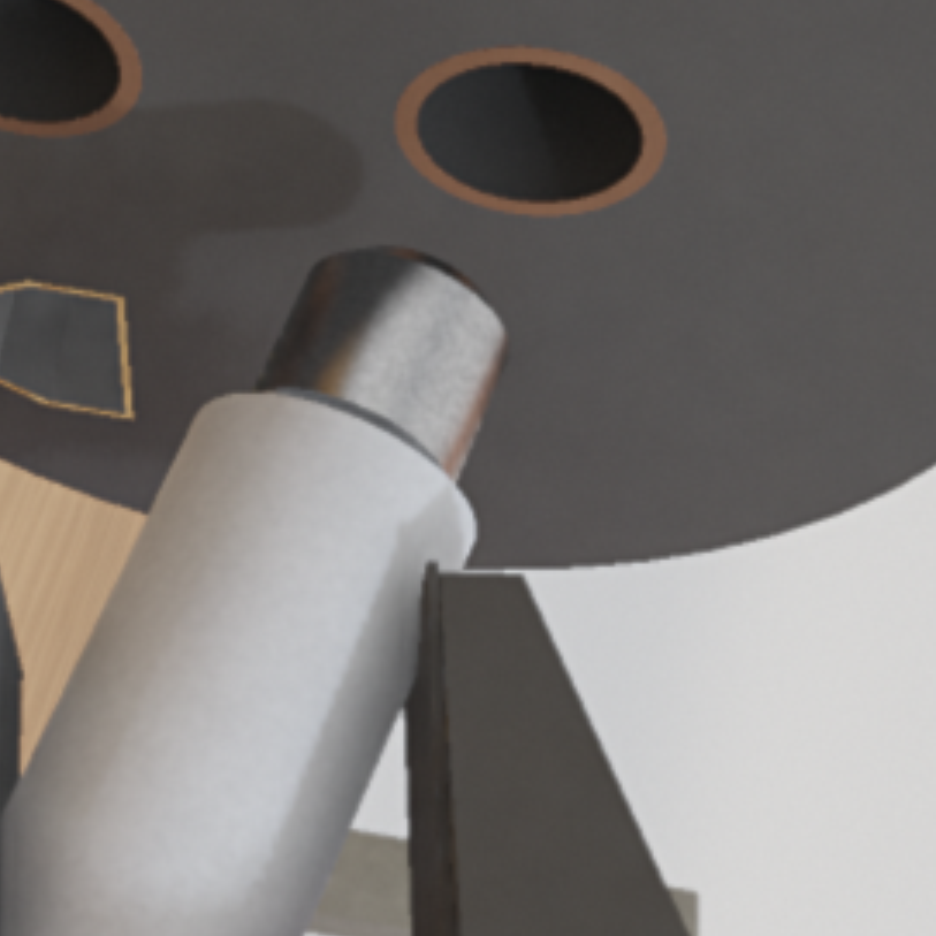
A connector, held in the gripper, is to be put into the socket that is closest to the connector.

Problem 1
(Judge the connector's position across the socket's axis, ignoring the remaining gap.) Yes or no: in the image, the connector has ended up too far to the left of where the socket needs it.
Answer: Yes

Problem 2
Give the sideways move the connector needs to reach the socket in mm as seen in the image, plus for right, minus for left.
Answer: +5 mm

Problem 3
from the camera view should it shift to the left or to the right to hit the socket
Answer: to the right

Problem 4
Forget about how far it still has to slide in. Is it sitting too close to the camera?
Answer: No

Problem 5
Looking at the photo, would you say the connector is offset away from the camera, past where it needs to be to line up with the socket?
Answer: Yes

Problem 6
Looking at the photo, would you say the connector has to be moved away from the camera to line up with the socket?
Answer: No

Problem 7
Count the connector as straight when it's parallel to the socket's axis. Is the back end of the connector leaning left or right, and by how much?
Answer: Left, 13°

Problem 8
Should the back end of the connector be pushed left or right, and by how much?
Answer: Right, 13°
